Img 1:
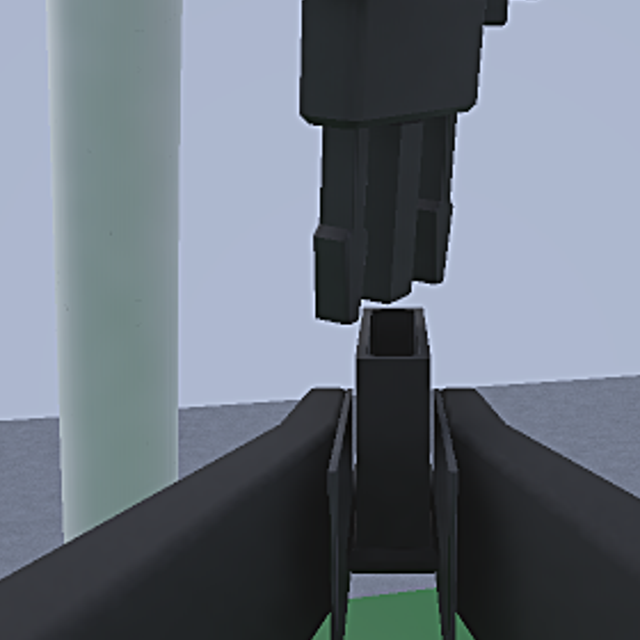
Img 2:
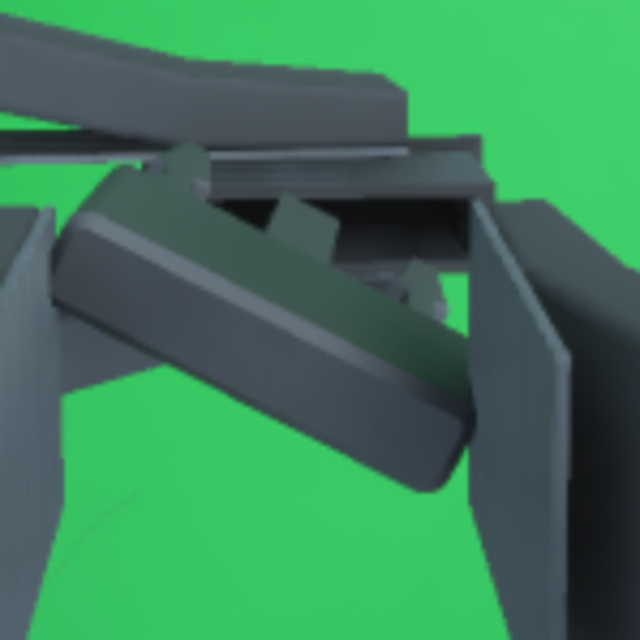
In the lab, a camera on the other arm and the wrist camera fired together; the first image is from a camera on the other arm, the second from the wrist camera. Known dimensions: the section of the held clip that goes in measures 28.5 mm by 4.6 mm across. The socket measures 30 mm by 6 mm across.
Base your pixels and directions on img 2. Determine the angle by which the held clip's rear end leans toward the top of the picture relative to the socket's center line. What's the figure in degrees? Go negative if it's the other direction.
-4
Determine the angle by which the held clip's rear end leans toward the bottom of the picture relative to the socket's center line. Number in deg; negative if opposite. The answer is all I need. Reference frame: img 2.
4
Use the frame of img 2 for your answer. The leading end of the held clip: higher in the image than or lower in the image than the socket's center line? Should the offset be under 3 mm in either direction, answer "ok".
ok
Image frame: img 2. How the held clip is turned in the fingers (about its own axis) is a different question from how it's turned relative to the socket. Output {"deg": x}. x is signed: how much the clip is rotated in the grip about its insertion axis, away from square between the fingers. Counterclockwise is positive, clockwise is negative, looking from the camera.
{"deg": -27}
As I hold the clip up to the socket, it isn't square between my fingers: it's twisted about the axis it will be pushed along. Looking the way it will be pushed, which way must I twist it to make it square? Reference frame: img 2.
Counterclockwise
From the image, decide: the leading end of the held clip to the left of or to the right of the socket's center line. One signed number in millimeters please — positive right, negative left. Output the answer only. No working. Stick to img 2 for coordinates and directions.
-2
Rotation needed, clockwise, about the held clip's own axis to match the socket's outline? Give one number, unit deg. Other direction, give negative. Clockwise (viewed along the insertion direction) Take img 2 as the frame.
-27
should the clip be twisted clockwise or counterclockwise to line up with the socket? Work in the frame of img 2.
counterclockwise
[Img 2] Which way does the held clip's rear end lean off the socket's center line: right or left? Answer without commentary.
Left
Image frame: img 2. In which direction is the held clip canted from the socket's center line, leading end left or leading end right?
Right
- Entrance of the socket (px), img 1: (393, 330)
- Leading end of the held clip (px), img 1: (384, 298)
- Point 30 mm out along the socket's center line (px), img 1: (393, 81)
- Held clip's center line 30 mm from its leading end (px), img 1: (400, 41)
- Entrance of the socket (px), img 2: (320, 231)
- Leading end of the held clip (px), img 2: (300, 227)
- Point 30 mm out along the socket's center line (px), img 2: (333, 294)
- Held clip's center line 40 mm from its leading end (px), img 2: (256, 354)
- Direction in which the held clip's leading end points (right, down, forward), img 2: [0.10, -0.22, 0.97]
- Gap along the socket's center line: 4 mm
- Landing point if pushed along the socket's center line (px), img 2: (299, 219)
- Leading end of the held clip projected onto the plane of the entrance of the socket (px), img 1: (384, 333)
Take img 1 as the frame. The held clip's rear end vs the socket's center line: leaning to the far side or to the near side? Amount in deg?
Near side, 6 degrees
